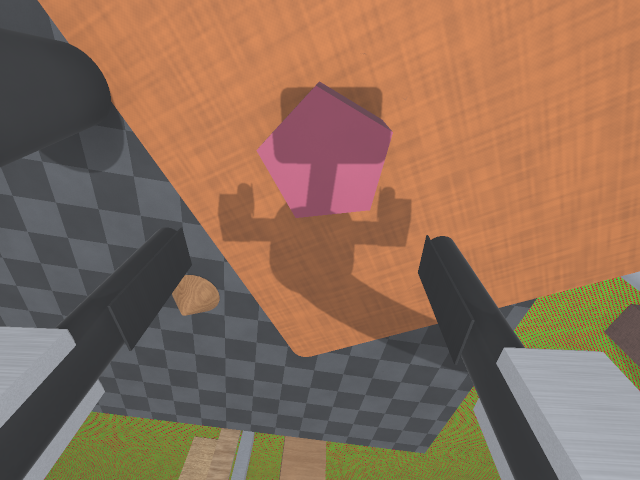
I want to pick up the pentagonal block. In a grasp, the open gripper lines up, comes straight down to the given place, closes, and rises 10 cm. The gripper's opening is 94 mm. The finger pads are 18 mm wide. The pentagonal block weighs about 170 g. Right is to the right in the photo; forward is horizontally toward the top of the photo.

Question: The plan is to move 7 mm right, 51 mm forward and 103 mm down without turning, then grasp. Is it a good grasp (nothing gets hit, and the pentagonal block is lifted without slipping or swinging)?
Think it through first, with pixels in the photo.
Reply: Open fingertips: [251, 86] and [406, 89]
Their height above the table: 20 mm
Way in: clear.
The fingers overlap it by 24 mm from their tips.
They meet a corner or a slope.
That's too steep for friction to hold.
Answer: No

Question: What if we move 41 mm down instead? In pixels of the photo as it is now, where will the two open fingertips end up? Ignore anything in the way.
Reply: [220, 205] and [401, 210]

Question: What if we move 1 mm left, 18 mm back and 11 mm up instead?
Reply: [184, 298] and [418, 307]

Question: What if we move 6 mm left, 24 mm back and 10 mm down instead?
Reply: [196, 276] and [394, 283]

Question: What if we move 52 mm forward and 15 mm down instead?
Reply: [171, 102] and [437, 107]

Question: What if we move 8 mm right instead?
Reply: [206, 247] and [442, 255]

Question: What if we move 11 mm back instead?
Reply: [193, 268] and [417, 276]

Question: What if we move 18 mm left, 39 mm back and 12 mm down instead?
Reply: [180, 297] and [365, 304]

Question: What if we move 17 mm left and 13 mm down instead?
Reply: [162, 230] and [375, 237]
